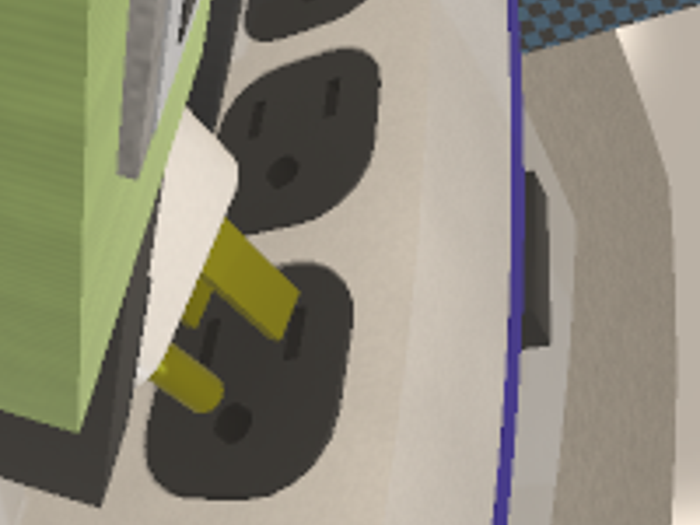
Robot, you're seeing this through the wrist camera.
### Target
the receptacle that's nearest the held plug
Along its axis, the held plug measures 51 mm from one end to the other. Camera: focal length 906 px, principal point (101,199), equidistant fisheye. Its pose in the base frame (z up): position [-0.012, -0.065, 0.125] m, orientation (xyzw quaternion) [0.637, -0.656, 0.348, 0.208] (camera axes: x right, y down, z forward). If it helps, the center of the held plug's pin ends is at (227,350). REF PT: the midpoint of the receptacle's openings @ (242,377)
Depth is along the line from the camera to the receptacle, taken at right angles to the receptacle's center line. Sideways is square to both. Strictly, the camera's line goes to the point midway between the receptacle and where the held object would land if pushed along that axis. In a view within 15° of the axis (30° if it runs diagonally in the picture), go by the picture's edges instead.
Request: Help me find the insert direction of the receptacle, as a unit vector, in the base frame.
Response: [-0.50, -0.87, 0.00]

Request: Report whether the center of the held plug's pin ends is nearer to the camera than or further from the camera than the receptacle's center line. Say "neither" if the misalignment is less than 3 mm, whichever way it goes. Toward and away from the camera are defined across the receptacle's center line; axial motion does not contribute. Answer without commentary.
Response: neither

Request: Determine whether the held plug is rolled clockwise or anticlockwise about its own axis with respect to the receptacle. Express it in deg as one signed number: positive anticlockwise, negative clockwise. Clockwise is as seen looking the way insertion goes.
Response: -13

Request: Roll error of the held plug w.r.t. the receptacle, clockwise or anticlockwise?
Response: clockwise

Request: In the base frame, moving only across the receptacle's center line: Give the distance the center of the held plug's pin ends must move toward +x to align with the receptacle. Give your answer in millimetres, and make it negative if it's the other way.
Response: -1

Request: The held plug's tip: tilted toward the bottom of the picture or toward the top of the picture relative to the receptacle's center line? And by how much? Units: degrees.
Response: down, 1 degree

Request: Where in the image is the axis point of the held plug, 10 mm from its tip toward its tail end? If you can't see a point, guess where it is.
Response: (178,310)

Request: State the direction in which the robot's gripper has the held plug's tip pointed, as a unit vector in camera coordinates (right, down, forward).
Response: [0.62, 0.54, 0.57]

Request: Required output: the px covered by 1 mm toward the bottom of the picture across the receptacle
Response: 8.5

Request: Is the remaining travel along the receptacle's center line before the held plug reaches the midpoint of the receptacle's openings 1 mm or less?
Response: no

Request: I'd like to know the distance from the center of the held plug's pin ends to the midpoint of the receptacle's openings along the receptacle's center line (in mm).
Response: 4 mm

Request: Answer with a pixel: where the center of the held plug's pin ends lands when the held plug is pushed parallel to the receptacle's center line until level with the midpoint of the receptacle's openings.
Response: (245,364)
